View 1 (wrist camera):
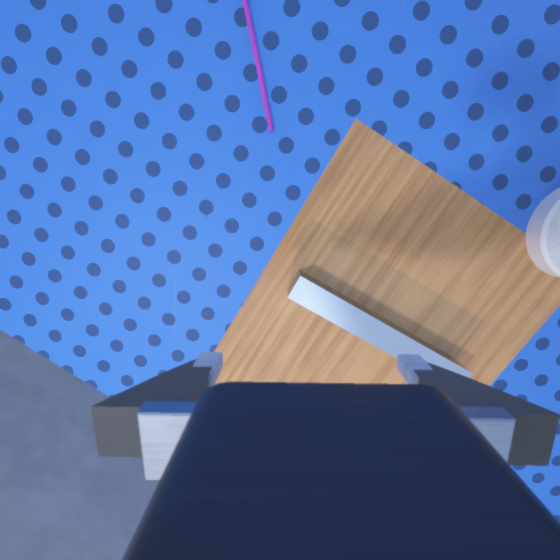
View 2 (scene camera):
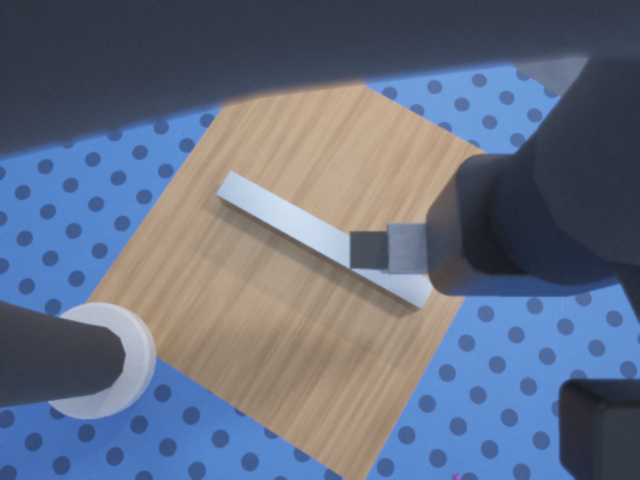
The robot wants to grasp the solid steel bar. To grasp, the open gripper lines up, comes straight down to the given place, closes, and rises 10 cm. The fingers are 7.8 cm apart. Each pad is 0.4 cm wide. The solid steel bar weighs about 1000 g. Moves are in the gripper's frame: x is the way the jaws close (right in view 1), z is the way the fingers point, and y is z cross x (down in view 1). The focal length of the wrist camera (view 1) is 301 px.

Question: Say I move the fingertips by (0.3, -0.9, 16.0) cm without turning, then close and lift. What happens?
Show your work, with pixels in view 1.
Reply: Open fingertips: (260, 271) and (342, 271)
Their height above the table: 0.9 cm
Way in: clear.
The fingers overlap it by 2.1 cm from their tips.
They meet a corner or a slope.
That's too steep for friction to hold.
Answer: It slips out as the fingers close.

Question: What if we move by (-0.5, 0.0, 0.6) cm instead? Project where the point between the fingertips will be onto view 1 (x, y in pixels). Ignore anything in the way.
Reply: (297, 353)

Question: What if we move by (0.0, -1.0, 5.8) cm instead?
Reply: (303, 301)

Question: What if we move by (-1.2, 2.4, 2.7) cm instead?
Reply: (283, 375)

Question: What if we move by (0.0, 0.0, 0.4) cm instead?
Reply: (308, 356)
